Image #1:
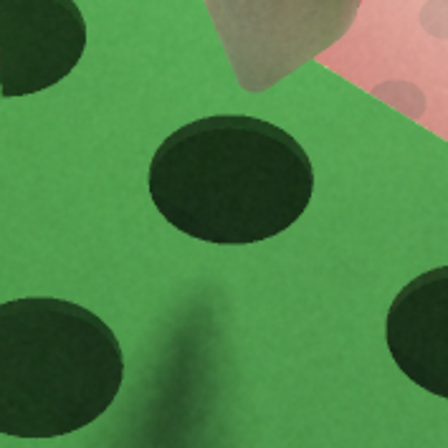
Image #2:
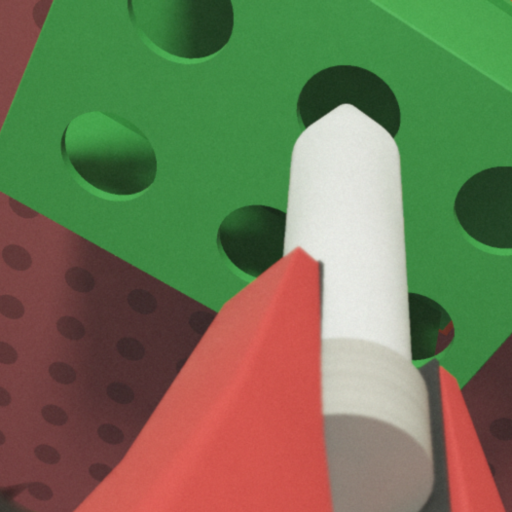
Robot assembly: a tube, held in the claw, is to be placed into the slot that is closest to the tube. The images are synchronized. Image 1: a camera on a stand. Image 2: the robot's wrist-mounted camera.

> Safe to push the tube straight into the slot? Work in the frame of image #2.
Not yet. Swing the tube's tail end 10° to the left, pivoting on its tip. Shift the tube 6.4 mm further from the camera. Then push it straight in.
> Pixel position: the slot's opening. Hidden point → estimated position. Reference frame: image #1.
[230, 178]
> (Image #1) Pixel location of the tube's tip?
[254, 77]
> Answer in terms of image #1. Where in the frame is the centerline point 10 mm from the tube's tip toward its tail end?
[268, 27]
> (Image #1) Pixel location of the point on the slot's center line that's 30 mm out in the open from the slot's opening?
[236, 18]
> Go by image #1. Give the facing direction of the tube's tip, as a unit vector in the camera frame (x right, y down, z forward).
[-0.14, 0.43, 0.89]
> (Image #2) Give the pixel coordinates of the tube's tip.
[346, 115]
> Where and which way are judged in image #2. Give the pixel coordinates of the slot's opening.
[348, 115]
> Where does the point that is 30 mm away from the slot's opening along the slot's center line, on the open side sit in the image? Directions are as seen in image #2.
[321, 187]
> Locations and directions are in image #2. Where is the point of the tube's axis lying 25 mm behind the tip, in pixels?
[345, 187]
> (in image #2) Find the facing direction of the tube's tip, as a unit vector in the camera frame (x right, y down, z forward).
[0.00, -0.66, 0.75]
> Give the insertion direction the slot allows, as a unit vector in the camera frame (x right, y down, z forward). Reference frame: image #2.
[0.15, -0.62, 0.77]
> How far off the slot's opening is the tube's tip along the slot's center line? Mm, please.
12.9 mm
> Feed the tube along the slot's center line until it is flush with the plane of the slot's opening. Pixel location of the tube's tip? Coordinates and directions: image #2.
[357, 87]
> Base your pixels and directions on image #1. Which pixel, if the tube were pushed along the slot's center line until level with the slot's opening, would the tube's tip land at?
[251, 143]
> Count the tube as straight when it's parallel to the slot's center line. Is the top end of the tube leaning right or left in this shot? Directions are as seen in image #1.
Right.
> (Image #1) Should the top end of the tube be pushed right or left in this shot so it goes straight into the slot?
Left.
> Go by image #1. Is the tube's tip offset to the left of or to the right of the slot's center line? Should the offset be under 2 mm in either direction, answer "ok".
Right
